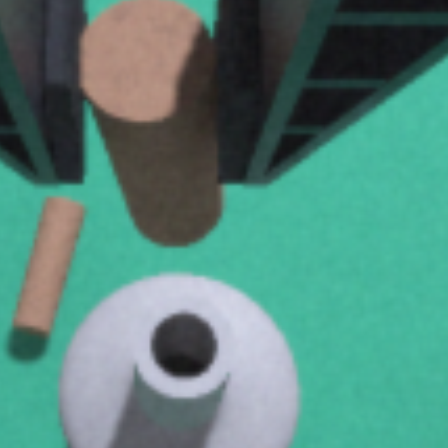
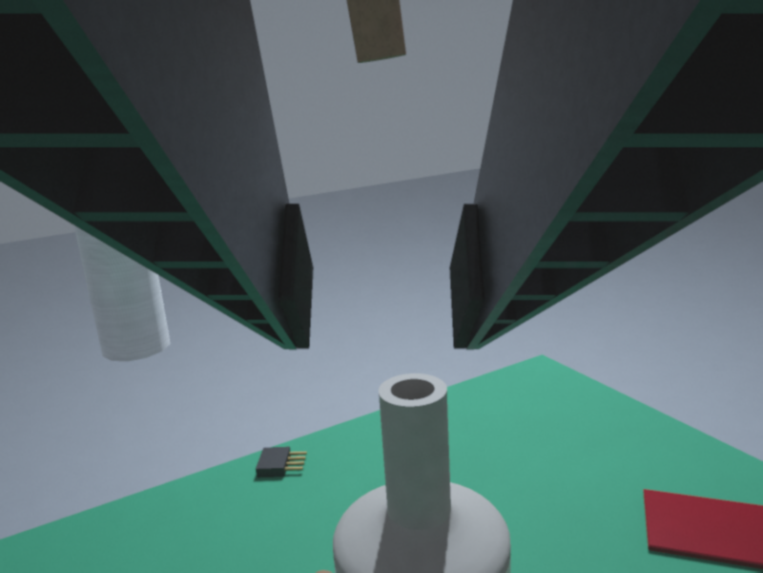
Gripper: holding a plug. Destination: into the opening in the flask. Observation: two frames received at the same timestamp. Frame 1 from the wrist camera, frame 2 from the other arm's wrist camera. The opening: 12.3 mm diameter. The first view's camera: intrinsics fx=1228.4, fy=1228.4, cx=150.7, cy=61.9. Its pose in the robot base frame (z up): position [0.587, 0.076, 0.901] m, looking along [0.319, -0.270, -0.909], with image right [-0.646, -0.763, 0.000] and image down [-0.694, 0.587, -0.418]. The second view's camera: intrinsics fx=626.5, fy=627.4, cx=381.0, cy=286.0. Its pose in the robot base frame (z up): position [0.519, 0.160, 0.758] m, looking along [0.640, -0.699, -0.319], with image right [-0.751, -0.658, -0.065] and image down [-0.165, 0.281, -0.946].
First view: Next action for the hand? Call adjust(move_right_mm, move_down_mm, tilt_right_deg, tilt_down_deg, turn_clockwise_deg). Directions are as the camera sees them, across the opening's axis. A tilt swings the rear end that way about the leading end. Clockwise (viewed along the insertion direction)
adjust(3.1, -0.7, 5, 2, 0)

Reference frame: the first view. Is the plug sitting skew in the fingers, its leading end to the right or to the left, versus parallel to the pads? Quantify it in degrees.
5 degrees right
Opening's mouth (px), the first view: (184, 345)
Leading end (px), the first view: (175, 201)
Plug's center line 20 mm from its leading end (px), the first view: (162, 135)
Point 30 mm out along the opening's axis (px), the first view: (188, 306)
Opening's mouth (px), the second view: (412, 389)
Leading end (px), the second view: (381, 58)
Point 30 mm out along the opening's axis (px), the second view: (406, 285)
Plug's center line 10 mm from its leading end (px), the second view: (374, 12)
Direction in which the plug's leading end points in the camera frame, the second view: [0.16, 0.94, 0.30]
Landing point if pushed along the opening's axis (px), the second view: (402, 391)
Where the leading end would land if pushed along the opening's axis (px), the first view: (167, 349)

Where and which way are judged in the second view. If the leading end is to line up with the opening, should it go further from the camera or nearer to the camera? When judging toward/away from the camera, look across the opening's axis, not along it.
Further

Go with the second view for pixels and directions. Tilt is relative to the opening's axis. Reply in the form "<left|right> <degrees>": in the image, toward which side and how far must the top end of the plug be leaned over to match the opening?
right 5

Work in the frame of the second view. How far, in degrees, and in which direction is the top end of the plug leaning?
5° to the left
